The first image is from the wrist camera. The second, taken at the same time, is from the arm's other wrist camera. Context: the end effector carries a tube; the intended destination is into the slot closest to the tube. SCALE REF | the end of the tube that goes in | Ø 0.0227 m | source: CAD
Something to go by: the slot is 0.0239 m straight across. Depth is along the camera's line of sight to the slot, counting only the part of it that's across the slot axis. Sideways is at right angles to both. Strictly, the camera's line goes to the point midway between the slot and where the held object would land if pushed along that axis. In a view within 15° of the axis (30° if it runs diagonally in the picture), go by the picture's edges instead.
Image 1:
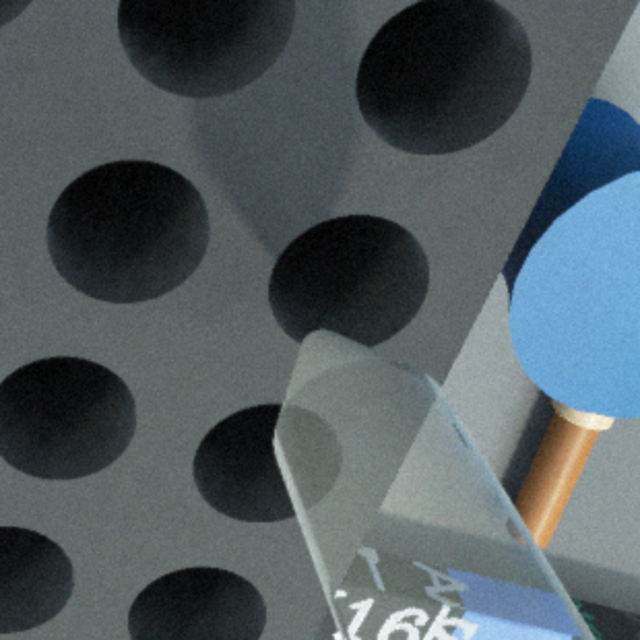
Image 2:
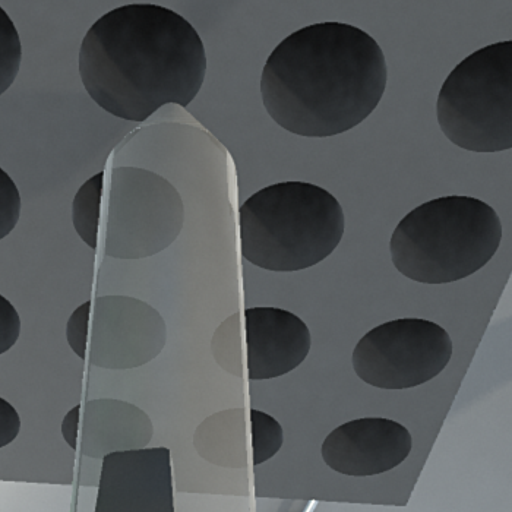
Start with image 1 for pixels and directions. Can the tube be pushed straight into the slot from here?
No. Move the tube 7.4 mm right and 1.1 mm towards the camera. Then slide it straight in.
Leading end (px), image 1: (321, 346)
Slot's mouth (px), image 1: (348, 285)
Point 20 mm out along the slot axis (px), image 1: (390, 363)
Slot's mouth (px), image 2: (142, 65)
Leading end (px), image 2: (171, 116)
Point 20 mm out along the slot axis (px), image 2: (140, 122)
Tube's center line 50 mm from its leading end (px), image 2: (167, 295)
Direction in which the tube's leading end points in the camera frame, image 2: [0.02, -0.73, 0.69]
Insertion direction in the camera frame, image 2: [0.00, -0.72, 0.69]
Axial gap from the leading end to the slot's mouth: 9.3 mm
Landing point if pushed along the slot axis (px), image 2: (171, 90)
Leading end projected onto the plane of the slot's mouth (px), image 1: (305, 311)
